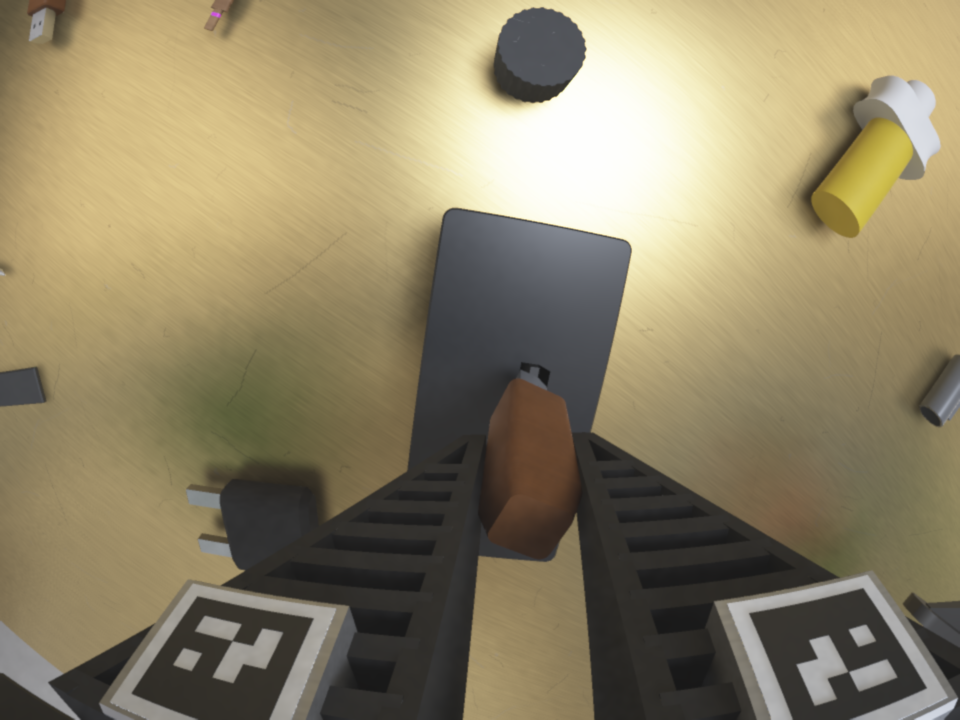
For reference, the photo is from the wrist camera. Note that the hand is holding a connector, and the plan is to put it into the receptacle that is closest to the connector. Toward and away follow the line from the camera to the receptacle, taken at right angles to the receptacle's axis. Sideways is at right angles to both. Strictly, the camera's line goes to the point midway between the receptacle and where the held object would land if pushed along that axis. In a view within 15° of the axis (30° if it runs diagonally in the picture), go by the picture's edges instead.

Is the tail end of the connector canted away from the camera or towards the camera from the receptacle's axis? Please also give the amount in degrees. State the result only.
1° away

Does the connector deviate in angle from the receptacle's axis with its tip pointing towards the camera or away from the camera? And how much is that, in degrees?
1° towards

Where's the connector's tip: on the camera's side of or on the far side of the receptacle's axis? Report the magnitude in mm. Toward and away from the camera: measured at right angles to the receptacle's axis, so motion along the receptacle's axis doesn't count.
1 mm to the camera's side

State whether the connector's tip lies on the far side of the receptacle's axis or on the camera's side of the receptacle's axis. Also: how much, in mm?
1 mm to the camera's side

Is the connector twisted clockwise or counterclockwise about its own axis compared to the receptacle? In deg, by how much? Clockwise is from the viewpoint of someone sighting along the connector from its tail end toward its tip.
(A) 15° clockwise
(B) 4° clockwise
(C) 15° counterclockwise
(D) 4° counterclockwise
A

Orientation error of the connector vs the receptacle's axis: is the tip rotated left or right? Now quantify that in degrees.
7° right

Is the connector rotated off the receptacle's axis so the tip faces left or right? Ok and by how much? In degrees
7° right
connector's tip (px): [527, 390]
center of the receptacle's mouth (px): [533, 380]
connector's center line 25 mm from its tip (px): [528, 442]
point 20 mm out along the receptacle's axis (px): [545, 410]
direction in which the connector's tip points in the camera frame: [0.08, -0.33, 0.94]
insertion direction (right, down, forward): [-0.03, -0.27, 0.96]
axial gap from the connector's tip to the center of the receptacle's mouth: 8 mm
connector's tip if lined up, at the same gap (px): [537, 391]
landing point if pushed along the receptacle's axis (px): [523, 379]
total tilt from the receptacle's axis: 7°
